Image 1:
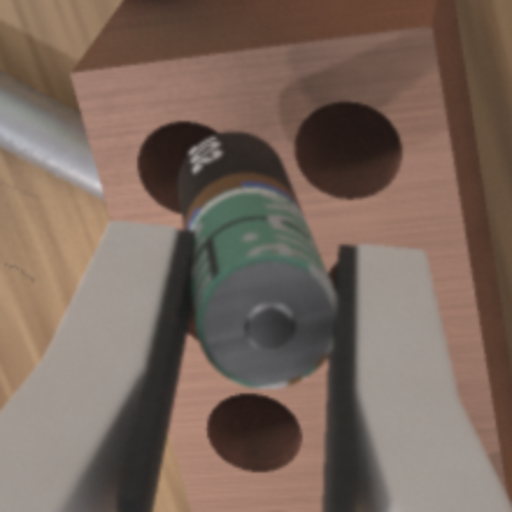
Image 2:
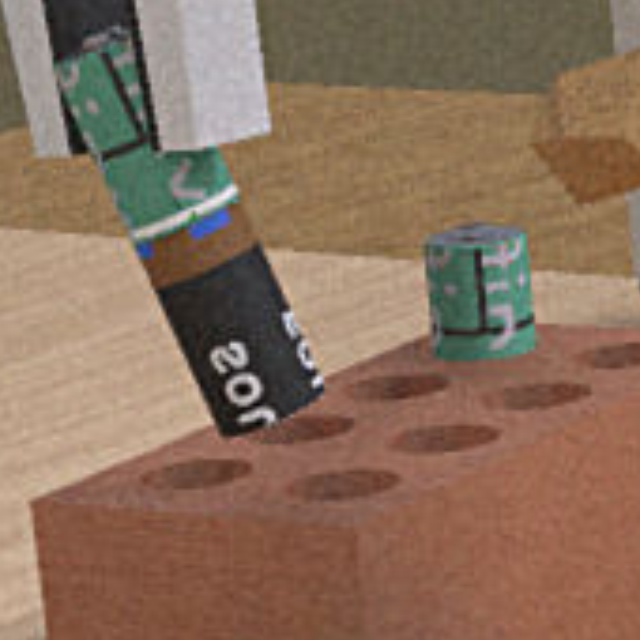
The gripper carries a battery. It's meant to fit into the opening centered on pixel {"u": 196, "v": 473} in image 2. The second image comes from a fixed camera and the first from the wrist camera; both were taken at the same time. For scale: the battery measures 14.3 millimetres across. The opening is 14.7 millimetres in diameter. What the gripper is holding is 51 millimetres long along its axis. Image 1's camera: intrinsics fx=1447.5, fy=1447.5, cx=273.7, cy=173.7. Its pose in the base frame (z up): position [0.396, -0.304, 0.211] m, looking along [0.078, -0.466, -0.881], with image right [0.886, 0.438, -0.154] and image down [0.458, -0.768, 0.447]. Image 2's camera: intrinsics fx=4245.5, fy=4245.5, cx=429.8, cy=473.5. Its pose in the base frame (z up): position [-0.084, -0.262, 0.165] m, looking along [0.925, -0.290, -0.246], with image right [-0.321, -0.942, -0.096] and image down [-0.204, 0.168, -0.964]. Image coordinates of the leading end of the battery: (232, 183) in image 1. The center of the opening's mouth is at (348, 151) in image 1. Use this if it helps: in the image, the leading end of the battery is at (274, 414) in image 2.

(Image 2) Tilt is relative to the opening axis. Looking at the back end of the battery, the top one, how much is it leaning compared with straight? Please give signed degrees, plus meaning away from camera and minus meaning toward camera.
+4°
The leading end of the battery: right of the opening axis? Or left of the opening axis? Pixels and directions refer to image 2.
Right
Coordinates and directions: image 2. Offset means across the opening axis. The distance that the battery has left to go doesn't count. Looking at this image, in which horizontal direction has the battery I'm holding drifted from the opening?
To the right.
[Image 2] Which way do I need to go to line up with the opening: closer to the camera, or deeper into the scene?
Deeper into the scene.
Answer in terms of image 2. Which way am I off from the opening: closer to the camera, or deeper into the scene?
Closer to the camera.
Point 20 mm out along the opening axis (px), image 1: (330, 222)
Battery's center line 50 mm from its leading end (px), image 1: (269, 323)
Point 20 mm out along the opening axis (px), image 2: (178, 318)
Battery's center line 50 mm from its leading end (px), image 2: (105, 42)
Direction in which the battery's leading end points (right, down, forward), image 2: [0.40, 0.90, 0.19]
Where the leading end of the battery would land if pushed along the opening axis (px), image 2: (281, 483)
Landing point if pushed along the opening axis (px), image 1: (244, 154)
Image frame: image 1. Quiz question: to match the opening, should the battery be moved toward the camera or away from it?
Toward it
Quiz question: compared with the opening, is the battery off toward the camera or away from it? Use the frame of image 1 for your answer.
Away from it
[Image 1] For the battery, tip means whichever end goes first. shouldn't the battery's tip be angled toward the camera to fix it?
yes
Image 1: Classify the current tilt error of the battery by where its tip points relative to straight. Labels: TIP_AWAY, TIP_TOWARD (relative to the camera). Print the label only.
TIP_AWAY
